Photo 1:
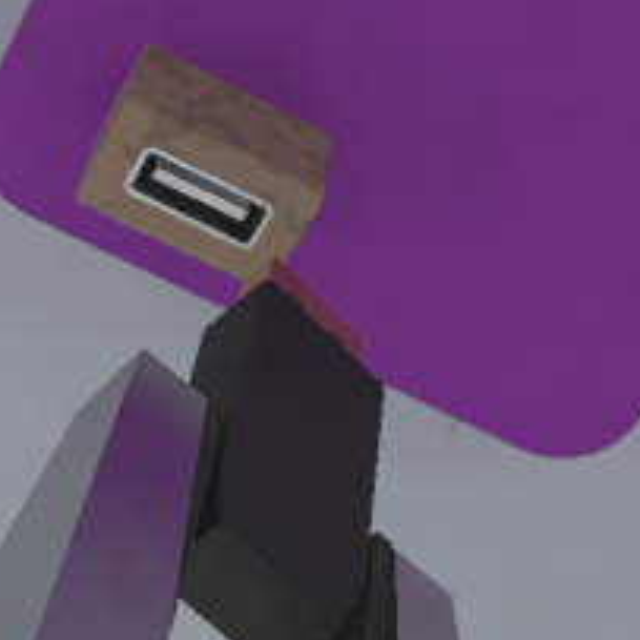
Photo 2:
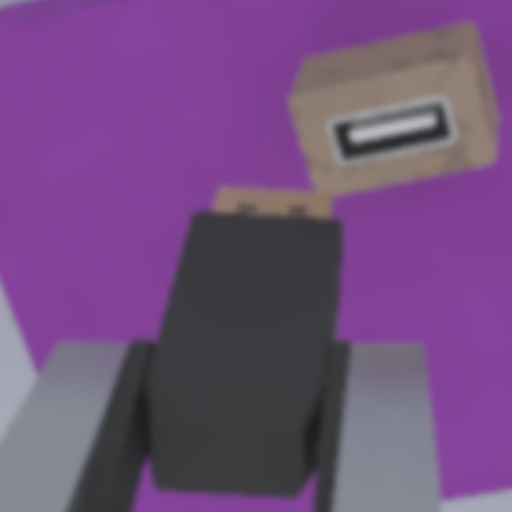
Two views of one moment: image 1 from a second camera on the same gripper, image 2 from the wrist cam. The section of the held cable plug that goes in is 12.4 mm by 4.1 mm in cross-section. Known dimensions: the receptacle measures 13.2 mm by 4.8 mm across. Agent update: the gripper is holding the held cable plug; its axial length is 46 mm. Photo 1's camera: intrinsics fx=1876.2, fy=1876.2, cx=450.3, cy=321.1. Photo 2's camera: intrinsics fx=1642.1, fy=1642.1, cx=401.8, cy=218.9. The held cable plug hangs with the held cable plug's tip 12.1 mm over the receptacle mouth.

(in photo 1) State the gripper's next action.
Tilt the held cable plug's tail end 4° further from the camera, pivoting on its tip. Roll it 18° anticlockwise, as seen from its tail end. Move the held cable plug 12.2 mm to the left and 2.7 mm nearer to the camera. Then guide it straight in.
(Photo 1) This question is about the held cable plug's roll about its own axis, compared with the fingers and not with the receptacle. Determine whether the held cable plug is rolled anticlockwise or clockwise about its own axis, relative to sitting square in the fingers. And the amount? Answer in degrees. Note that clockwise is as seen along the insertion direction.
3° clockwise
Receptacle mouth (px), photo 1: [199, 198]
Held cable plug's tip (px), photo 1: [304, 309]
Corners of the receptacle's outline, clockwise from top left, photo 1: [149, 150], [269, 209], [247, 245], [129, 187]
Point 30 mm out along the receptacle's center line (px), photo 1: [156, 366]
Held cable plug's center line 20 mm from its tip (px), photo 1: [284, 417]
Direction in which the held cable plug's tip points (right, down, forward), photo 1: [0.02, -0.48, 0.88]
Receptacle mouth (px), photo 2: [391, 131]
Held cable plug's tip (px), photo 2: [275, 205]
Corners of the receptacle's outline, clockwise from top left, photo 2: [331, 123], [442, 100], [452, 138], [342, 161]
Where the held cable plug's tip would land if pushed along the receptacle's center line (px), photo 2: [291, 160]
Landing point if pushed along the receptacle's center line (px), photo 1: [313, 245]
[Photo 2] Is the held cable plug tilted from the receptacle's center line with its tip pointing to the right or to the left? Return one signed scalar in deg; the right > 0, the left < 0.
-4
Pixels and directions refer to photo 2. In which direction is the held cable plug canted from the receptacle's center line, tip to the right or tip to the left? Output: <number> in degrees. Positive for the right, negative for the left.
-4
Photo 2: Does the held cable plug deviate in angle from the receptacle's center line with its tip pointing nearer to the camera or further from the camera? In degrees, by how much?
2° nearer
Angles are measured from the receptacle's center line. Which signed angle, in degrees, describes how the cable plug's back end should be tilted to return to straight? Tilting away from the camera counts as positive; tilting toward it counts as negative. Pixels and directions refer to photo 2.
-2°
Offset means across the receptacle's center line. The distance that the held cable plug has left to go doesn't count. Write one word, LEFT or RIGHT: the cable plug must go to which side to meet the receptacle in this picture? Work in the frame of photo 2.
RIGHT
